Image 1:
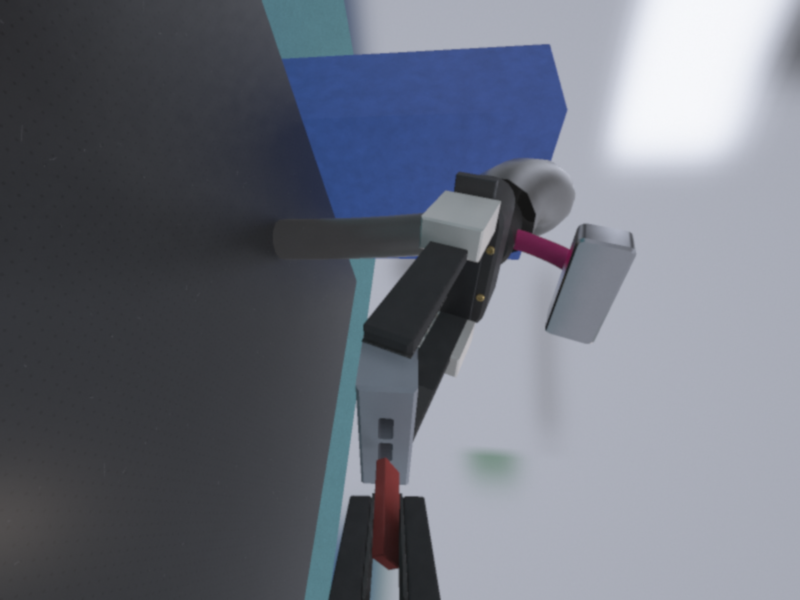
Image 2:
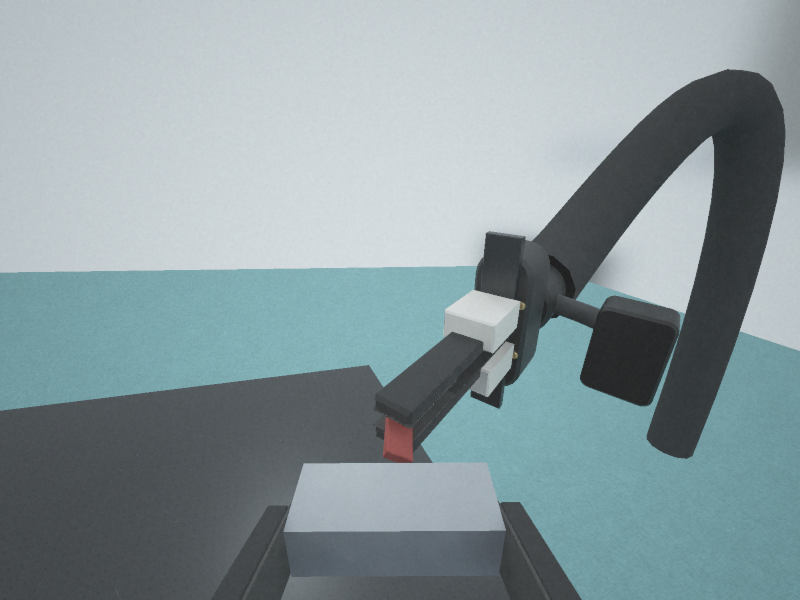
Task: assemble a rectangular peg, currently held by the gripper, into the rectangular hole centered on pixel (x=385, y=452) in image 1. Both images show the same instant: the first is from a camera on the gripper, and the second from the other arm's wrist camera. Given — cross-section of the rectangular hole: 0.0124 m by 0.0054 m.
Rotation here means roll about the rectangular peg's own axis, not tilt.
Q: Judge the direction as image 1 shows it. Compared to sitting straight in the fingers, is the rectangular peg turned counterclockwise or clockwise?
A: counterclockwise
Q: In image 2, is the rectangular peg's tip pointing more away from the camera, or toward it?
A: toward
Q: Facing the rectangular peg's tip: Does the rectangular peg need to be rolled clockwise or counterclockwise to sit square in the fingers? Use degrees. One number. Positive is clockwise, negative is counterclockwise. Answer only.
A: -27
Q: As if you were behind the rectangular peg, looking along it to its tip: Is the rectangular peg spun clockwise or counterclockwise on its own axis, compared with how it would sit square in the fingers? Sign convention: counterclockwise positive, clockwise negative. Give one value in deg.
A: +27
